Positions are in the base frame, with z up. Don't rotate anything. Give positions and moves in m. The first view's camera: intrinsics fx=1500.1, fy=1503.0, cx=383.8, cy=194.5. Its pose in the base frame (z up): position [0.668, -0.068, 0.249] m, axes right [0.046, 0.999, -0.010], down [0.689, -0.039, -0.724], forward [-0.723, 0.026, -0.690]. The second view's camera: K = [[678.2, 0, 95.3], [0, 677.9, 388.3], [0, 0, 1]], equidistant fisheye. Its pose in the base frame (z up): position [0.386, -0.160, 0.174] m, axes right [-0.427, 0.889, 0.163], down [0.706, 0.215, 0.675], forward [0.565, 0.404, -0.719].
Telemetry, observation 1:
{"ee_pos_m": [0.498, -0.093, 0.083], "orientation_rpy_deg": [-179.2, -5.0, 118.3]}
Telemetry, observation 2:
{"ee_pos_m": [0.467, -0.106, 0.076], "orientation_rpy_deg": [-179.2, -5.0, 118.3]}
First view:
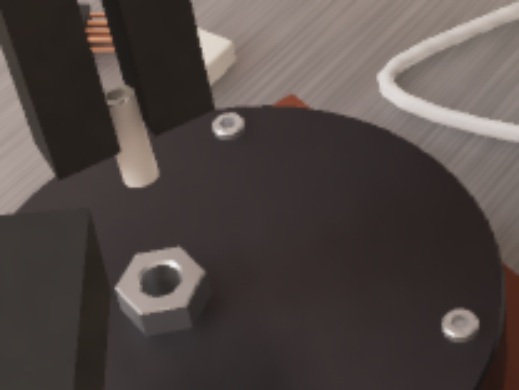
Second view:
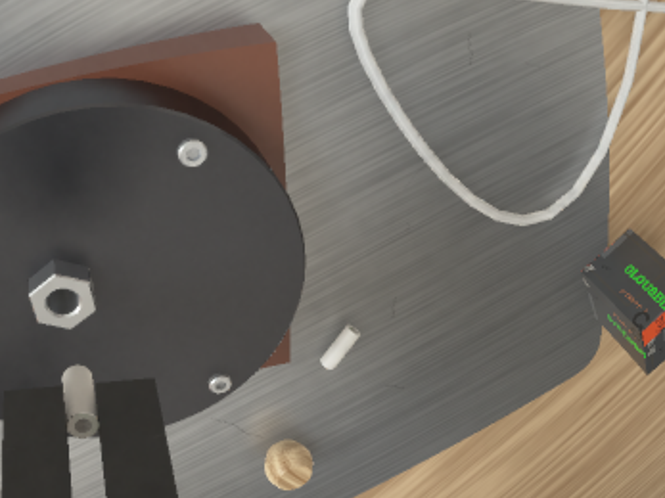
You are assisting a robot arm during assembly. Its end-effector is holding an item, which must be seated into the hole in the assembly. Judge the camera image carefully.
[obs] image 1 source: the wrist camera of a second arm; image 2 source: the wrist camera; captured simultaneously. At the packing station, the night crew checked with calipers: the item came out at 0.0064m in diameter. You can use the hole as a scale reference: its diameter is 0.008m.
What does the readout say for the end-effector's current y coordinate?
-0.106 m

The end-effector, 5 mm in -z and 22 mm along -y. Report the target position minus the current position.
[0.000, -0.022, -0.005]

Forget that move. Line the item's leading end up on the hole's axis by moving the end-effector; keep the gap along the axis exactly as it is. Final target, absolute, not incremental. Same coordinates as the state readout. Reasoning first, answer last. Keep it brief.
Now at [0.467, -0.106, 0.076]
Move by [0.001, -0.002, 0.000]
x: 0.467 + 0.001 = 0.468
y: -0.106 - 0.002 = -0.108
z: 0.076 + 0.000 = 0.076
Answer: [0.468, -0.108, 0.076]

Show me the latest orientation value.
[-179.2, -5.0, 118.3]
